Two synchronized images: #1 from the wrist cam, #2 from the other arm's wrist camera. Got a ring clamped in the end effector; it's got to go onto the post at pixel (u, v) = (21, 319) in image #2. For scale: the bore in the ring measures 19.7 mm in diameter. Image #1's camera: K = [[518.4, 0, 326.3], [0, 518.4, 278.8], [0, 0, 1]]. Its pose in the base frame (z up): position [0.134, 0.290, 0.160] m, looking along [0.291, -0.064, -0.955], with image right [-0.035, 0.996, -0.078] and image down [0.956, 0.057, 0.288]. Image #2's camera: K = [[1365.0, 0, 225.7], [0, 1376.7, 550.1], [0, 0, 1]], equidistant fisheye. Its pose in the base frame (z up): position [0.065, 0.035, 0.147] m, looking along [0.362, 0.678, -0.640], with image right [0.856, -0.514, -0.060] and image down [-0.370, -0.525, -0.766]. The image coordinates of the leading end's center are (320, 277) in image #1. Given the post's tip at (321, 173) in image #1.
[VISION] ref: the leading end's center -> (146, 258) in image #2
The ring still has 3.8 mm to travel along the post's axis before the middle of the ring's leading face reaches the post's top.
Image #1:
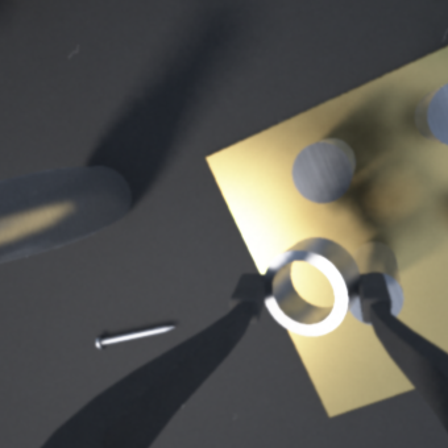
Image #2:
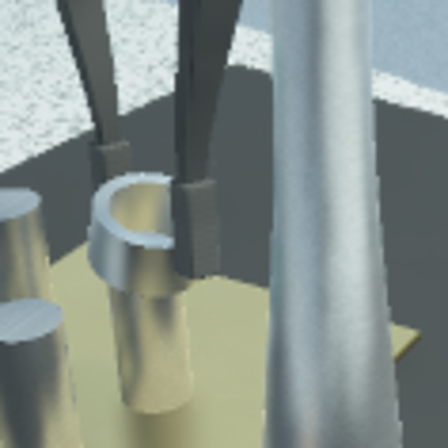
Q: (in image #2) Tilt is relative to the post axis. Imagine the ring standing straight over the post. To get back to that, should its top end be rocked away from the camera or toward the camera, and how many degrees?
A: Away from the camera, 13 degrees.
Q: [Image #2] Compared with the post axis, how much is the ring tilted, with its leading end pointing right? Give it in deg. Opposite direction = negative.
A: -11
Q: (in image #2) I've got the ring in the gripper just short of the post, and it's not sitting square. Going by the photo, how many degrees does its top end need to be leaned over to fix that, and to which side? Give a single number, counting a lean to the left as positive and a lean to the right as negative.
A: 11°
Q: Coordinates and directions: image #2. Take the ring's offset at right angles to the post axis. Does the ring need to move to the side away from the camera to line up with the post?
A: No
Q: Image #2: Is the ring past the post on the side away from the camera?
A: Yes
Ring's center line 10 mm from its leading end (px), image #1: (308, 289)
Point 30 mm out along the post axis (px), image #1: (311, 184)
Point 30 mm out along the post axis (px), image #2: (0, 191)
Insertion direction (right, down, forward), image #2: [0.06, 0.77, 0.64]
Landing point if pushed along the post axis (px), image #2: (147, 273)
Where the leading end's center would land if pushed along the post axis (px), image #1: (321, 274)
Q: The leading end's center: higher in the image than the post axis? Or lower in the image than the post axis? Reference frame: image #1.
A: Lower
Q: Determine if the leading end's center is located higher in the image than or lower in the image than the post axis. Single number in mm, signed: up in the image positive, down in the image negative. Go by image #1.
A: -31
